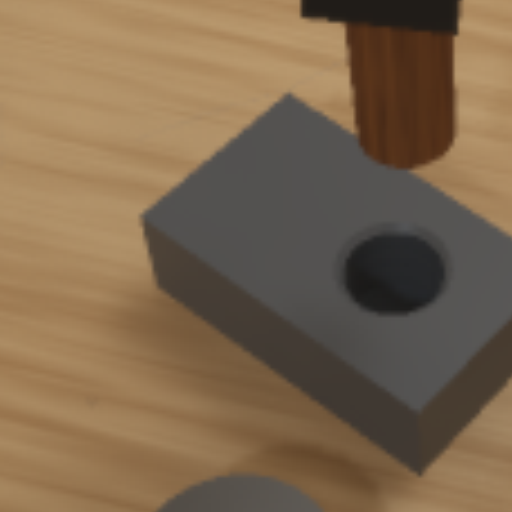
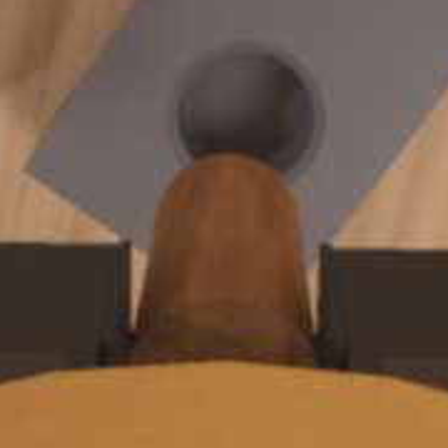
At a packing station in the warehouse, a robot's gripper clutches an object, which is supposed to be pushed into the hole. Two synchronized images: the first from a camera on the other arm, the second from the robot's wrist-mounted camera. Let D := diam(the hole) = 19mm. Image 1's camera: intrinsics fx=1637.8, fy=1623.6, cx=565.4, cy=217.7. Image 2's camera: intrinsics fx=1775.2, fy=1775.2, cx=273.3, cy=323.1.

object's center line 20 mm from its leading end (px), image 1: [400, 48]
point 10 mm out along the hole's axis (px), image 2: [246, 135]
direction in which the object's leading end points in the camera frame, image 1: [-0.03, 0.60, 0.80]
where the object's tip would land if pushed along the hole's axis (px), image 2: [228, 144]
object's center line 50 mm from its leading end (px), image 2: [223, 350]
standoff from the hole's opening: 43.7 mm
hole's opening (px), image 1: [393, 268]
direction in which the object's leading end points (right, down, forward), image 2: [-0.02, -0.28, 0.96]
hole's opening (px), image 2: [245, 120]
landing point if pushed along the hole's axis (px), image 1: [410, 279]
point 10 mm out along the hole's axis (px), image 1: [392, 237]
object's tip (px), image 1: [406, 130]
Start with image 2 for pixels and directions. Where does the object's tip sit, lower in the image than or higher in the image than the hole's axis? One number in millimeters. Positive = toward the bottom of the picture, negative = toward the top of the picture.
+3.3
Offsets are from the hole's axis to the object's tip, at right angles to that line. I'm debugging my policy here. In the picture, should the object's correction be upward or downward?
Upward
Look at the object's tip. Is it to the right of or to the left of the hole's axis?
left
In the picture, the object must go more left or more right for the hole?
More right
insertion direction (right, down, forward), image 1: [-0.06, 0.60, 0.80]
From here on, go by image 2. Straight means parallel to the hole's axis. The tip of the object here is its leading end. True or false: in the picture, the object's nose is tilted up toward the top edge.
False
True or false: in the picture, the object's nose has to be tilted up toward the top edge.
True
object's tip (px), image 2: [227, 224]
